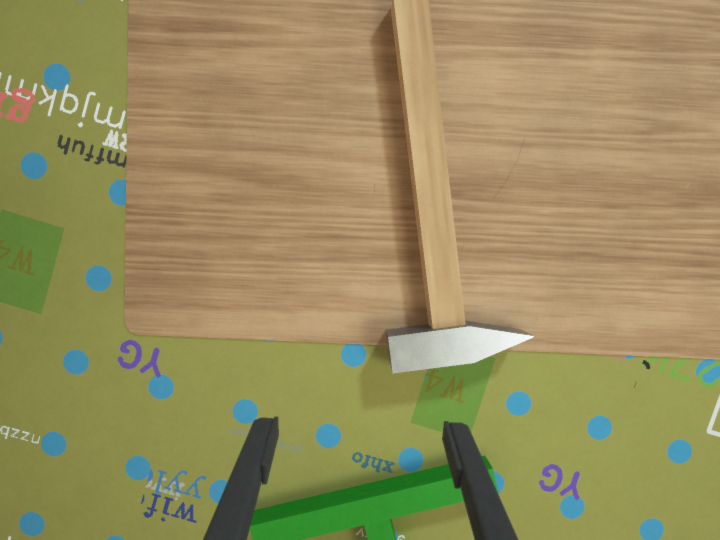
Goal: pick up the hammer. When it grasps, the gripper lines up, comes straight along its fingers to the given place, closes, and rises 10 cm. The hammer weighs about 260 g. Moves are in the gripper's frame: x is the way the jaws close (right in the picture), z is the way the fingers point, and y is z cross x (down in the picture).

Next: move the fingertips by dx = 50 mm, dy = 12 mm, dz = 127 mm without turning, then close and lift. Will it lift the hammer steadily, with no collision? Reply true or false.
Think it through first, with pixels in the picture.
Open fingertips: (400, 305) and (488, 307)
Their height above the table: 13 mm
Way in: clear.
The fingers overlap it by 4 mm from their tips.
Width at the pads: 19 mm
Once gripped, the pads press on it about 10° from head-on.
Weight: about 260 g
Center of mass: (442, 320)
The pads can hold that.
Answer: true

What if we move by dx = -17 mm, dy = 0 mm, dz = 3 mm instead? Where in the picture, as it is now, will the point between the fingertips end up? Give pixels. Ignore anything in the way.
(307, 419)

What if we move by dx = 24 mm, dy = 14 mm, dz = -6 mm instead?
(439, 480)
